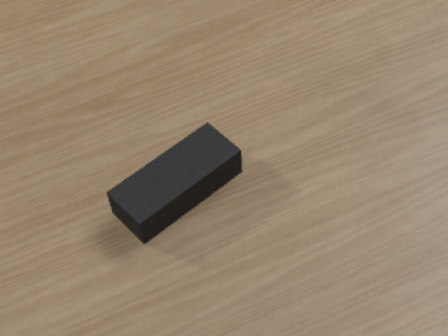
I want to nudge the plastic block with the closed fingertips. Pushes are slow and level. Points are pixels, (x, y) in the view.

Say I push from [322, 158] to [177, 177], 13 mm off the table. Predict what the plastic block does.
It slides, and turns counterclockwise by about 20° (seen from above).
